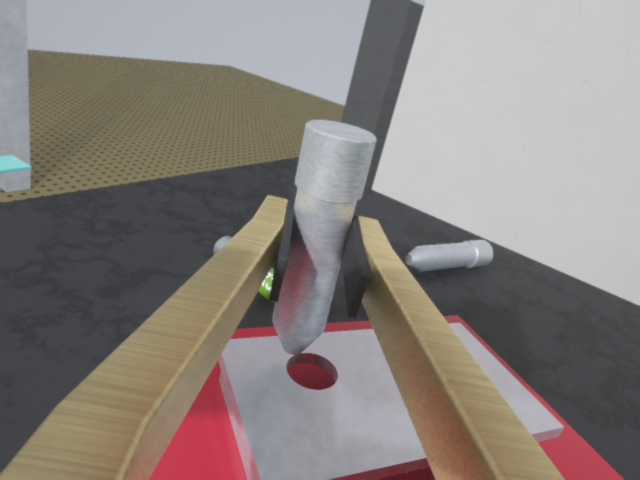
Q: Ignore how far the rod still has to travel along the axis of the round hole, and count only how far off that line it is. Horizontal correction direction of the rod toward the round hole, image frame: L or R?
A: R

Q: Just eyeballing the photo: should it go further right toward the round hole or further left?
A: It should go further right.
